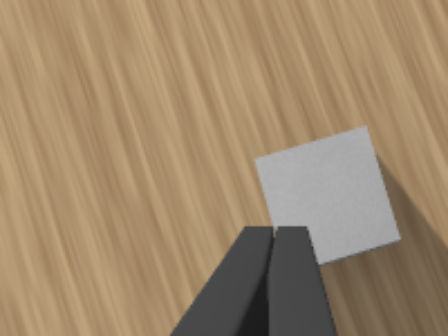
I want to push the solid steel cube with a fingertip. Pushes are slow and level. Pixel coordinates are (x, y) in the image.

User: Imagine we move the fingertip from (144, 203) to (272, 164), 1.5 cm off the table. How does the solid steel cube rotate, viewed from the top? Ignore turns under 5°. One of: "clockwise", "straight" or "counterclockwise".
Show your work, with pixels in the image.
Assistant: In the image, it goes mostly right.
The center of mass is at (328, 202).
The push's line passes above the center of mass.
Pushing right, above the center of mass, turns it clockwise.
Answer: clockwise
